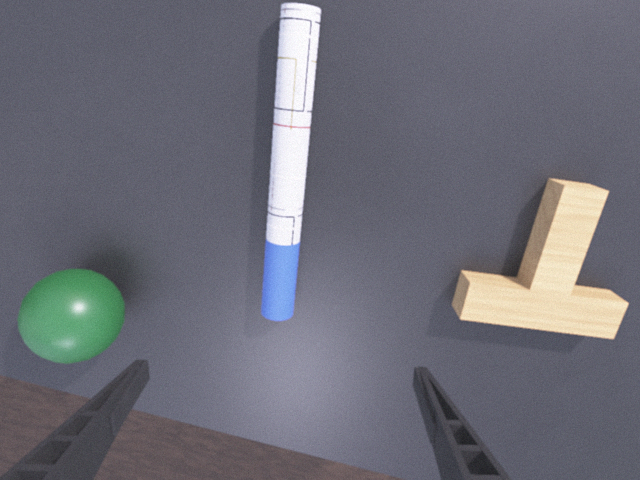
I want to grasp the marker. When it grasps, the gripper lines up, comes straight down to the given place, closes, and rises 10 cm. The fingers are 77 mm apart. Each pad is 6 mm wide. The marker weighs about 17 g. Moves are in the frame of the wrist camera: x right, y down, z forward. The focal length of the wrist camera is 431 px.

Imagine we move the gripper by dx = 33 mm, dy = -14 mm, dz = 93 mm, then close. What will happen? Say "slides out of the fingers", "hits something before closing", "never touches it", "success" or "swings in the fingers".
hits something before closing

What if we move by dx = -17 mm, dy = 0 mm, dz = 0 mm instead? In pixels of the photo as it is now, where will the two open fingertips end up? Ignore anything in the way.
[92, 369] and [356, 375]
